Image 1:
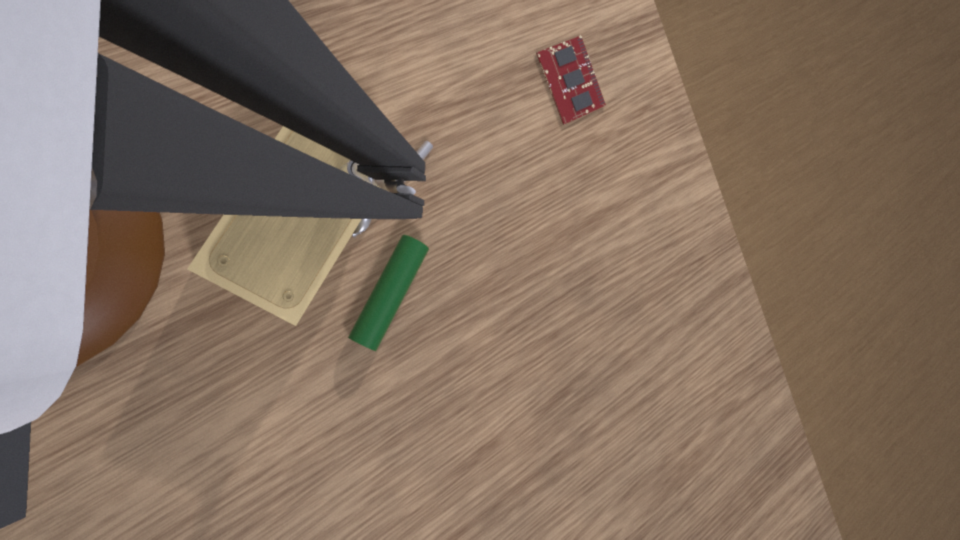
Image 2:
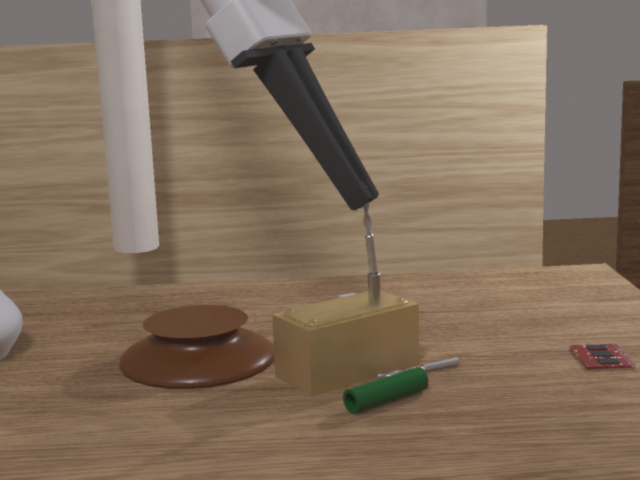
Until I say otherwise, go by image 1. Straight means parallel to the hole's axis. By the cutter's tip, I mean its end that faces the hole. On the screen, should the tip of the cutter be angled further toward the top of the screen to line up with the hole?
No
